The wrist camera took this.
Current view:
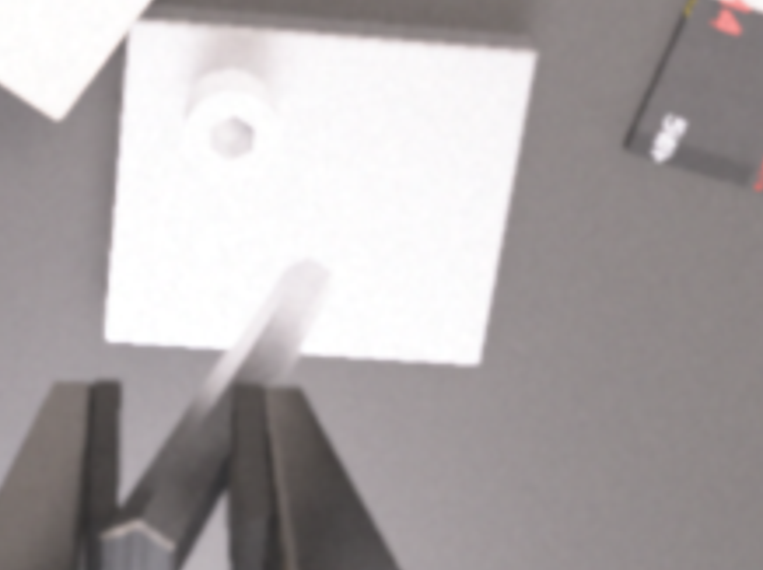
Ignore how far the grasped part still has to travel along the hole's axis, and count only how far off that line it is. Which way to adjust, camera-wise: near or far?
Near.
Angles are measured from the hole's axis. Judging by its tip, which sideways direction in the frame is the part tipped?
Right
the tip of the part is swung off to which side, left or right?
right
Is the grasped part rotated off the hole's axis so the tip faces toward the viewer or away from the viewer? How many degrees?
14° away
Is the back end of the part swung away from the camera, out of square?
No
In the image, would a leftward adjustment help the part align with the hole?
Yes
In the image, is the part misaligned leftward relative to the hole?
No
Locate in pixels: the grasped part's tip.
(308, 280)
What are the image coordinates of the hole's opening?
(232, 138)
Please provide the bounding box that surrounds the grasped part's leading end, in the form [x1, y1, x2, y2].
[284, 255, 333, 306]
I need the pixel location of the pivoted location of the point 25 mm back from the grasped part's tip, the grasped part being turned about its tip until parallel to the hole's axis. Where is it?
(330, 399)
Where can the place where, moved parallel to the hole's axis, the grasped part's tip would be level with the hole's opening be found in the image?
(288, 170)
